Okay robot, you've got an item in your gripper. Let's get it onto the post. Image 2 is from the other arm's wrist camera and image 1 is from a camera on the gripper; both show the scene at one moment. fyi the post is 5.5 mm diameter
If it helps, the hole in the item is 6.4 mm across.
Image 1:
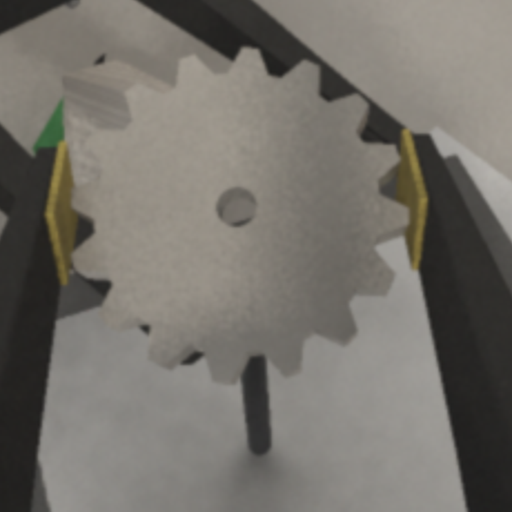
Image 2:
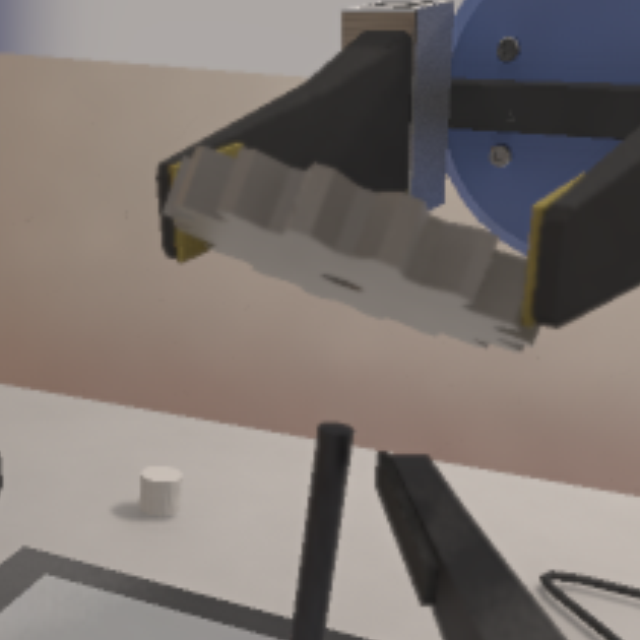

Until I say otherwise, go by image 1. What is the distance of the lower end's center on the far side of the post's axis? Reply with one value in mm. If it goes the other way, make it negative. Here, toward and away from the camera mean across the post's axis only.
4
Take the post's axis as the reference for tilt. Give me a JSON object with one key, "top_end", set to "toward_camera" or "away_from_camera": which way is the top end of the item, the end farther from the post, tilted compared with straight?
{"top_end": "toward_camera"}
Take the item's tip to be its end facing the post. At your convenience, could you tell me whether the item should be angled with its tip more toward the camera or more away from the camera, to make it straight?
Toward
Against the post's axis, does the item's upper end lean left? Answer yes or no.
Yes
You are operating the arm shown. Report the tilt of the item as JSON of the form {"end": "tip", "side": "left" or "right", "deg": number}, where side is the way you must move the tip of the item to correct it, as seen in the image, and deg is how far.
{"end": "tip", "side": "left", "deg": 4}
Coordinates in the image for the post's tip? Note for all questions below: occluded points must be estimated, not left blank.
(247, 308)
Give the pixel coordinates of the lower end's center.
(241, 218)
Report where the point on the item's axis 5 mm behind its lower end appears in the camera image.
(238, 211)
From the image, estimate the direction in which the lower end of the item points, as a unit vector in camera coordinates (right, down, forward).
[0.05, 0.28, 0.96]
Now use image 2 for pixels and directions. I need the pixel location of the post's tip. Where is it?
(336, 428)
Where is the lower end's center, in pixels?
(342, 282)
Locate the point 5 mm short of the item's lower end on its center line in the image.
(355, 248)
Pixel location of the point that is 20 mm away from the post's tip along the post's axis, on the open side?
(354, 296)
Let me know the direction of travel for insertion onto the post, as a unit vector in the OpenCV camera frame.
[-0.08, 0.94, 0.33]
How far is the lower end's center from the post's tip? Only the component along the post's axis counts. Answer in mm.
22 mm
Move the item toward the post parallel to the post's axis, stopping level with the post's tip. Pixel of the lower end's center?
(322, 433)
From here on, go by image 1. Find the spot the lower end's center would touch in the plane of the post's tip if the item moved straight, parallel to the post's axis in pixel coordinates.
(247, 290)
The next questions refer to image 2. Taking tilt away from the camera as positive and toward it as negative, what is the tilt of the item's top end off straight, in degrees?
+19°
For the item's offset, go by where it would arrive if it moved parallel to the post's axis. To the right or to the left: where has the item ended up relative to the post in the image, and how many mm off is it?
To the left, 2 mm
